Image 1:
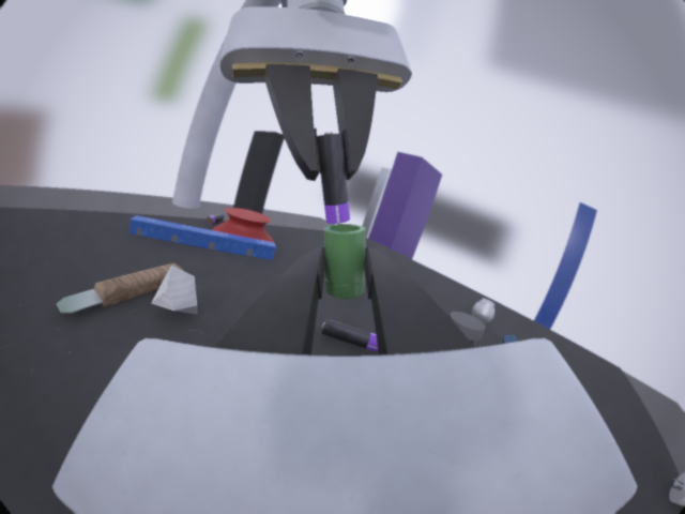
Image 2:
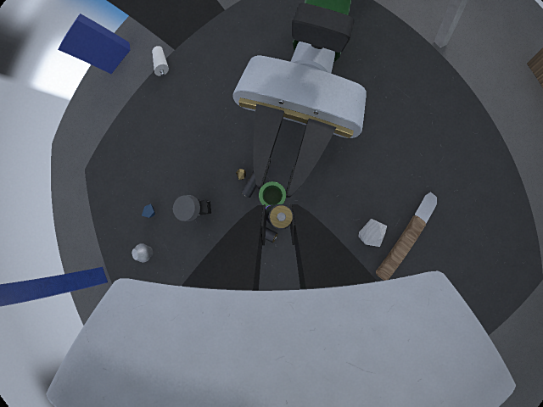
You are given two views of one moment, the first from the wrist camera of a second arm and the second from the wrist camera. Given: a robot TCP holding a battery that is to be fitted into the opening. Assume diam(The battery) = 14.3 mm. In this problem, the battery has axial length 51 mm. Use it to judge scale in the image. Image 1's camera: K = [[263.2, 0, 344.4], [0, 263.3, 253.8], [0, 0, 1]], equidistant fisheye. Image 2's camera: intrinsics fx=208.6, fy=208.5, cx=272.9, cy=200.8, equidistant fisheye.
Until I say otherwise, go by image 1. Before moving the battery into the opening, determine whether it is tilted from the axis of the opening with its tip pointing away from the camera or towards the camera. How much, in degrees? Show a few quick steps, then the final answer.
If it were straight, the battery would be seen about 78° from end-on
It's seen about 76° from end-on
Its rear end leans 78 - 76 = 2° towards the camera, so its tip points away from the camera
So: Away, 2 deg
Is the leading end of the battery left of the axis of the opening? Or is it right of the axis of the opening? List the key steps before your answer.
Tip at (338, 220), opening at (344, 228)
Gap along the axis ≈ 0.9 mm
Pushed straight in, it lands at (338, 222)
Its miss has a component of 6.6 px left
Scale that way ≈ 1.79 px/mm
Offset = 6.6 / 1.79 = 3.7 mm
So: Left
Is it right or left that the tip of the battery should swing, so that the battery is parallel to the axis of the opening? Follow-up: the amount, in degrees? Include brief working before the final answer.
Tip at (338, 220)
50 mm back along its center line: (328, 134)
If it were straight, that would be at (337, 134)
The difference has a component of 9.1 px left
At about 1.8 px/mm, that's 9.1 / 1.8 = 5.1 mm
Its rear end leans asin(5.1 / 50) = 6° that way, so its tip points right
So: Left, 6 deg
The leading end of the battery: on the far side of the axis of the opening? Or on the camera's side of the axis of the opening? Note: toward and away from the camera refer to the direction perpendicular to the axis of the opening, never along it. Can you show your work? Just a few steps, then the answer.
Tip at (338, 220), opening at (344, 228)
Gap along the axis ≈ 0.9 mm
Pushed straight in, it lands at (338, 222)
Its miss has a component of 5.7 px away from the camera
Scale that way ≈ 0.39 px/mm
Offset = 5.7 / 0.39 = 14.6 mm
So: Far side
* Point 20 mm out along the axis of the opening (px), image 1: (344, 190)
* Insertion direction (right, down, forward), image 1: [0.00, 0.95, 0.33]
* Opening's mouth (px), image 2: (272, 195)
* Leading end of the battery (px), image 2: (271, 213)
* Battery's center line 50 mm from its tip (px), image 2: (281, 216)
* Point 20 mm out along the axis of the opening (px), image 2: (272, 194)
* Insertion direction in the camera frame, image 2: [0.00, 0.01, 1.00]
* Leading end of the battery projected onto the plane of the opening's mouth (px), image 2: (271, 213)
